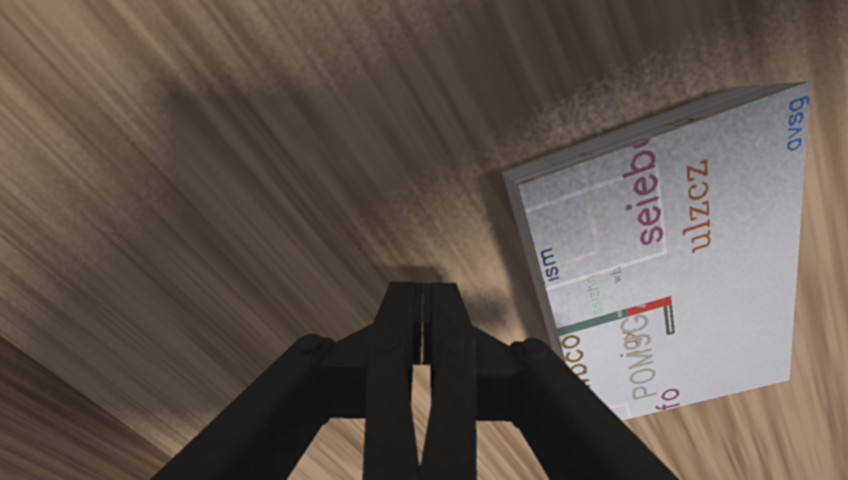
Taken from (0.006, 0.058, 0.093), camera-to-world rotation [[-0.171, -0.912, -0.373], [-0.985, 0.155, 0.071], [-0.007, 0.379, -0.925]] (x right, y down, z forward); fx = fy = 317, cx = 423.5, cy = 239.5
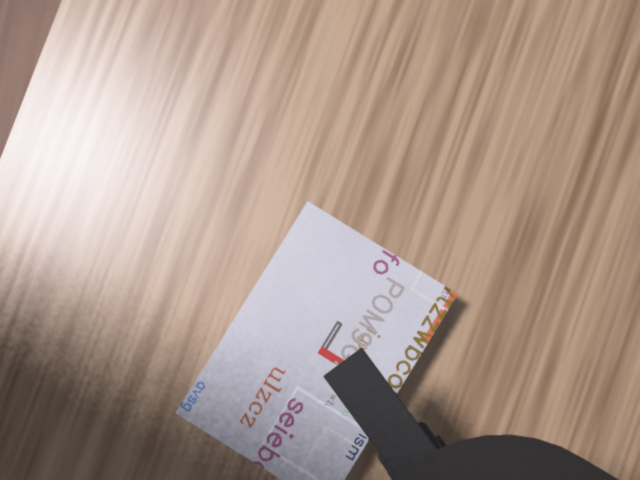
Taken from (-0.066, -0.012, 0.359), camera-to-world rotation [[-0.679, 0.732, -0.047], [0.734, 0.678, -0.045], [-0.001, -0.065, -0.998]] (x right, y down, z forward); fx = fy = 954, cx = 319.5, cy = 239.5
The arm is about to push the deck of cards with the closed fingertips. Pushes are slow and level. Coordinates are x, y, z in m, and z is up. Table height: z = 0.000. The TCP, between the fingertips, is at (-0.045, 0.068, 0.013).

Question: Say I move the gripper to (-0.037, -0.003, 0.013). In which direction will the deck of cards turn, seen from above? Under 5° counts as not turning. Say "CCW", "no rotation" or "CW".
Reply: CW

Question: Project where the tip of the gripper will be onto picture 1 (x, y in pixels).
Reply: (675, 240)

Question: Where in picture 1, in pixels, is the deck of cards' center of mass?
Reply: (650, 279)

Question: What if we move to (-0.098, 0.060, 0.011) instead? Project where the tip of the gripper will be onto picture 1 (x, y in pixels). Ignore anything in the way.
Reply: (469, 417)
